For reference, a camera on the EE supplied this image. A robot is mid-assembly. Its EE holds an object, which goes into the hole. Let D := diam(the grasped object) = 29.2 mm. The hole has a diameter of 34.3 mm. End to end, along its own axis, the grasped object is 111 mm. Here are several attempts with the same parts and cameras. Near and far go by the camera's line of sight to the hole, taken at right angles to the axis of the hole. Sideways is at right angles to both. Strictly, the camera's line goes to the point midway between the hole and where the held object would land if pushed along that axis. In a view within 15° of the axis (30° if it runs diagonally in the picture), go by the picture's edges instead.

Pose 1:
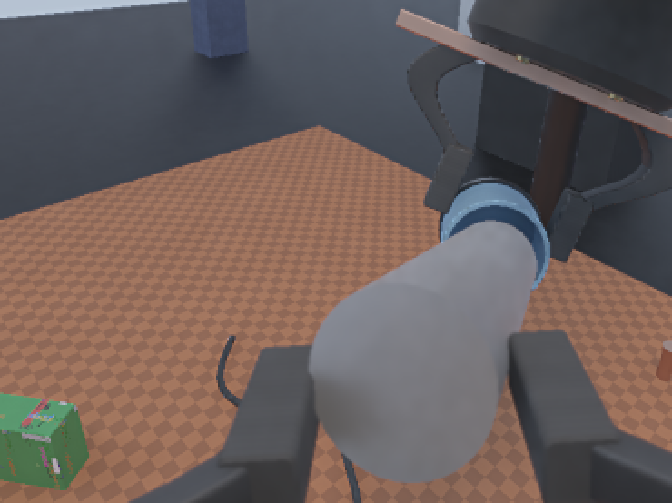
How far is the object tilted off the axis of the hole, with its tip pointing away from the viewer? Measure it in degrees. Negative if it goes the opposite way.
13

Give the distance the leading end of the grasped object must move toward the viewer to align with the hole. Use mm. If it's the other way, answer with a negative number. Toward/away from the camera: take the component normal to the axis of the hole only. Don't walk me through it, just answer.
1.2

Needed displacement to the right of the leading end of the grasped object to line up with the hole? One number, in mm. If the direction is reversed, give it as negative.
1.7
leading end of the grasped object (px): (492, 264)

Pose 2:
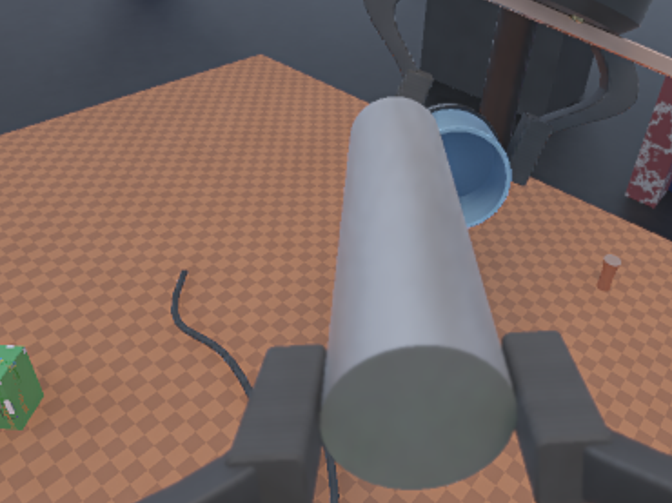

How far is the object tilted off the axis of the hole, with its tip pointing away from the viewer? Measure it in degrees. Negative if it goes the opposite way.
-7

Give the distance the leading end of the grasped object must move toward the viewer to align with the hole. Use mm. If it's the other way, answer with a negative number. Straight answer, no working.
-19.8

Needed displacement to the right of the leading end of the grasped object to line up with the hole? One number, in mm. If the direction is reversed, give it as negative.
18.0
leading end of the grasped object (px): (395, 139)

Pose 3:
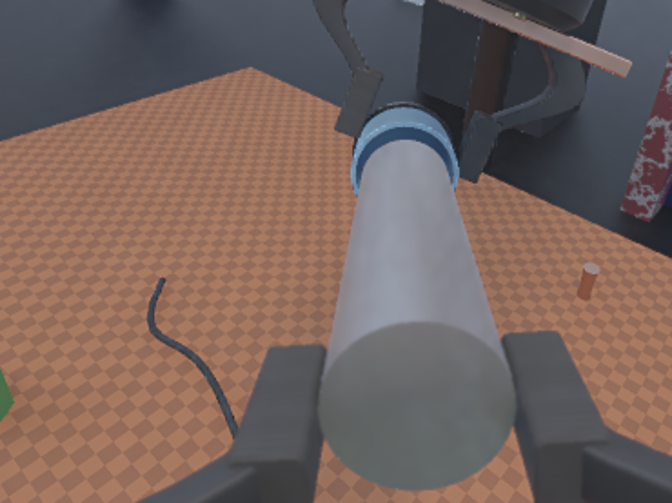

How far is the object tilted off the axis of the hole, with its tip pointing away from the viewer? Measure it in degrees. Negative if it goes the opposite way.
0

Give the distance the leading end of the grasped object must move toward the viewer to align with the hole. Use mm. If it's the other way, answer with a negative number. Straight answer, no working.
0.0

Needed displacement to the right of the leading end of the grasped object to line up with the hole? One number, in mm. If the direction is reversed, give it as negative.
0.0
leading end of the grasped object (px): (405, 182)

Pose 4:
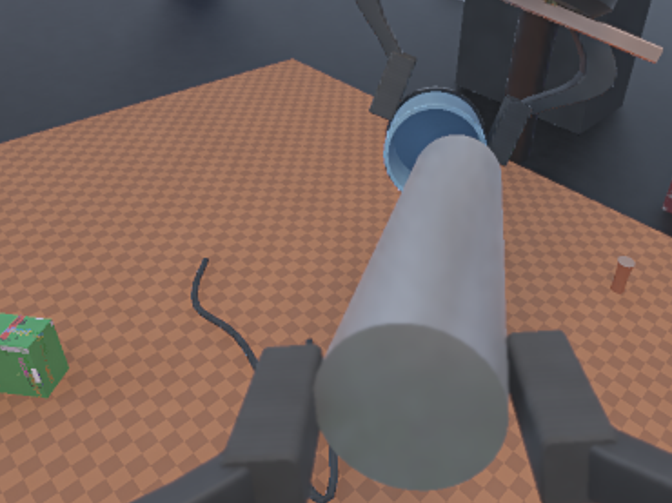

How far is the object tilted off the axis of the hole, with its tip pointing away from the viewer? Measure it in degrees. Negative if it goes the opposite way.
0

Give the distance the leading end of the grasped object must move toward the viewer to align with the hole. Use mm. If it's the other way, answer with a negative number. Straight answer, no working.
3.0

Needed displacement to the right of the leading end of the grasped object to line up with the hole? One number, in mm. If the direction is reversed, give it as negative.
-7.1
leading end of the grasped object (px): (457, 177)

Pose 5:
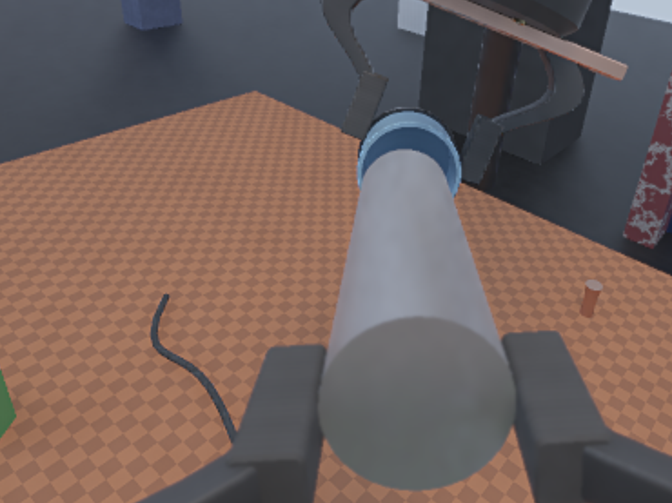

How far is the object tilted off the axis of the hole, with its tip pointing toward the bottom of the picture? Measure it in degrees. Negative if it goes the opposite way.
-1

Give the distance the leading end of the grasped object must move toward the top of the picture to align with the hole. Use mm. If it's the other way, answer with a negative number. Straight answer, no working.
2.7

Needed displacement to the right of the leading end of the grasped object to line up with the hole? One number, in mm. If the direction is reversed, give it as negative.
1.8
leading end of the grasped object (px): (404, 192)

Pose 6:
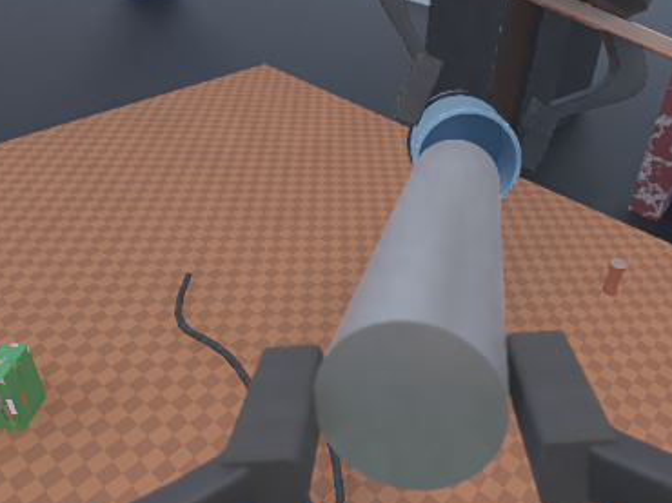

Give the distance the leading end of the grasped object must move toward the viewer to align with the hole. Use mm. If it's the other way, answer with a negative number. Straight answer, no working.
2.3

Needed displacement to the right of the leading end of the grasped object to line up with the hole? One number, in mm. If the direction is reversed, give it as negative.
6.4
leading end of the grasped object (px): (454, 182)

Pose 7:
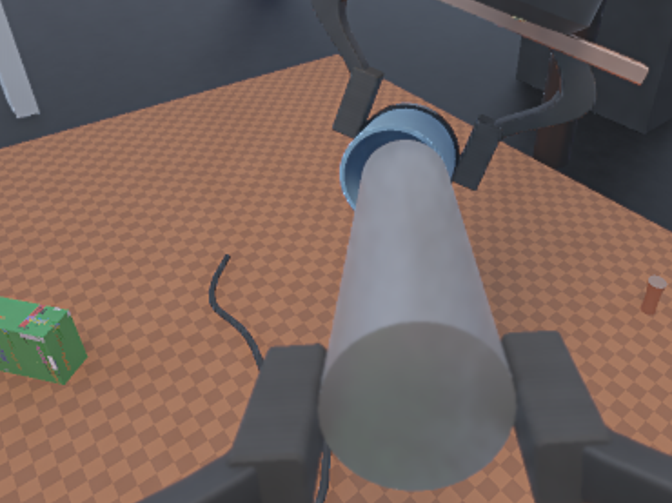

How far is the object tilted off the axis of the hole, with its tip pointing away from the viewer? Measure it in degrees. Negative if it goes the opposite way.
6

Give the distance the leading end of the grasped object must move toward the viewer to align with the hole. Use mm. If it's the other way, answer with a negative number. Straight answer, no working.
-2.3

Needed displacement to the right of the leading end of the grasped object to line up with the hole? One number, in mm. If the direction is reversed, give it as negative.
-4.2
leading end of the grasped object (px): (405, 182)
